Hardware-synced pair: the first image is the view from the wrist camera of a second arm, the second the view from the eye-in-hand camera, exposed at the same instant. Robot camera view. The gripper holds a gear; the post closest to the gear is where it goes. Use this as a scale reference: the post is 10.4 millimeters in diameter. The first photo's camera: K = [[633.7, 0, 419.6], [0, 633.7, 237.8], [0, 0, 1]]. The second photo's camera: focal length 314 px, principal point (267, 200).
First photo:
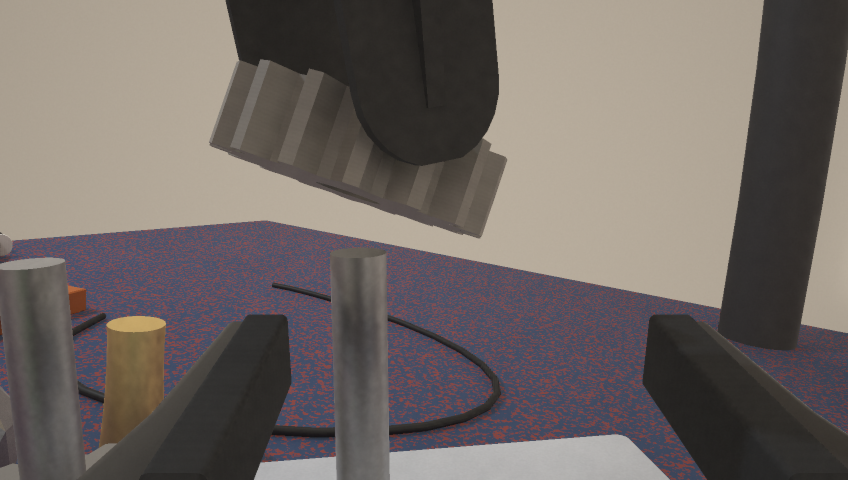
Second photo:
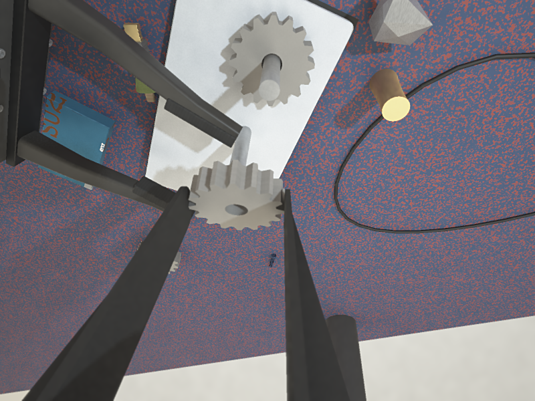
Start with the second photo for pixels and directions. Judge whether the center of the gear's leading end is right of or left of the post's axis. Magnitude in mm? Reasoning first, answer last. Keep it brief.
Leading end at (238, 187), post at (235, 177)
Gap along the axis ≈ 10.6 mm
Pushed straight on, it lands at (240, 177)
Its miss has a component of 5.7 px right
Scale that way ≈ 1.69 px/mm
Offset = 5.7 / 1.69 = 3.4 mm
Answer: right, 3.4 mm

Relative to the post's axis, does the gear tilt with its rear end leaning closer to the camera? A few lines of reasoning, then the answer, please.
If it were straight, the gear would be seen about 36° from end-on
It's seen about 58° from end-on
Its rear end leans 58 - 36 = 22° farther from the camera, so its leading end points closer to the camera
Answer: no

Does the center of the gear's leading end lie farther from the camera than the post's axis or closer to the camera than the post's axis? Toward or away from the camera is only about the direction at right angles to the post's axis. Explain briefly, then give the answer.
The second photo: leading end at (238, 187), post at (235, 177)
The first photo: leading end at (348, 193), post at (358, 252)
Let g be the gap along the axis, d the offset away from the second photo's camera, and s the offset to the right in the second photo
s ≈ 3.4 mm
In the second photo it looks 5.3 mm out along the axis: 0.57 g + 0.82 d - 0.01 s = 5.3
In the first photo it looks 11.0 mm out along the axis: 0.98 g + 0.04 d + 0.18 s = 11.0
Solving: g = 10.6 mm, d = -0.9 mm
Answer: closer

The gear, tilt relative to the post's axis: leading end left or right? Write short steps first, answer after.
Leading end at (238, 187)
10 mm back along its center line: (237, 203)
If it were straight, that would be at (236, 198)
The difference has a component of 1.3 px right
At about 1.83 px/mm, that's 1.3 / 1.83 = 0.7 mm
Its rear end leans asin(0.7 / 10) = 4° that way, so its leading end points left
Answer: left
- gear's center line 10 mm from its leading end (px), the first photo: (365, 142)
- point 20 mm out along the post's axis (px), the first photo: (355, 142)
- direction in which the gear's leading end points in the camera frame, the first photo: [-0.32, 0.95, -0.02]
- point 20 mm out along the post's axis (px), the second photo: (230, 198)
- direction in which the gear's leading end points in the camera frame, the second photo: [0.05, -0.86, 0.50]
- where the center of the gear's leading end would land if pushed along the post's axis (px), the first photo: (349, 249)

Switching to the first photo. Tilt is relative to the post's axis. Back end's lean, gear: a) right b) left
a

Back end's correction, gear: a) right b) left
b
